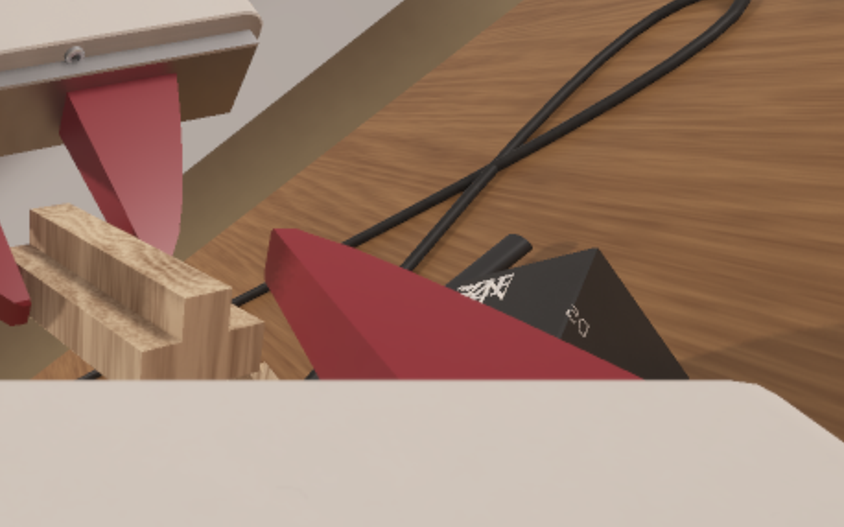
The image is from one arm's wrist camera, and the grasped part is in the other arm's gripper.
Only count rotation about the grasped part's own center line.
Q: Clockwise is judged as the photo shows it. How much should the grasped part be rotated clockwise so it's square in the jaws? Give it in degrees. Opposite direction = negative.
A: -5
